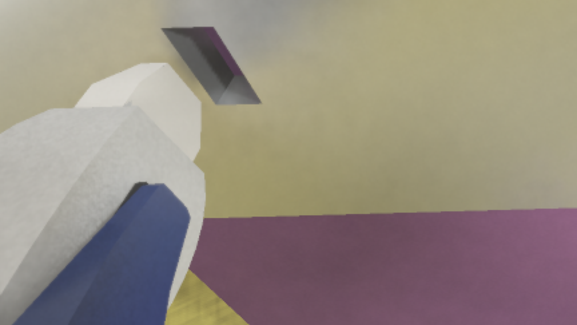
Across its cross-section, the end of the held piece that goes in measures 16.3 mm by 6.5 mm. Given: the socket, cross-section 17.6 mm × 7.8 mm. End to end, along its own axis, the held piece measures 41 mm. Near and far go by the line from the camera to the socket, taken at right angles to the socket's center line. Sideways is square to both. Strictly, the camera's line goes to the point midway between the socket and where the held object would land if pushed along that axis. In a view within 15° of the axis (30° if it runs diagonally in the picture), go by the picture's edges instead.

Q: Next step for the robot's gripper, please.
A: Swing the held piece's back end 2.5 degrees to the left and 2.1 degrees toward the viewer, pivoting on its tip. Move the held piece 4 mm to the right and 4 mm toward the viewer. Then slide it straight in.
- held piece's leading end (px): (172, 83)
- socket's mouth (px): (214, 68)
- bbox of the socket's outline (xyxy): [160, 26, 262, 105]
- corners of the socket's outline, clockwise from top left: (160, 28), (213, 26), (262, 103), (216, 105)
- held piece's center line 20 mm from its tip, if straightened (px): (85, 202)
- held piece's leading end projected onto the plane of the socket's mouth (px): (181, 71)
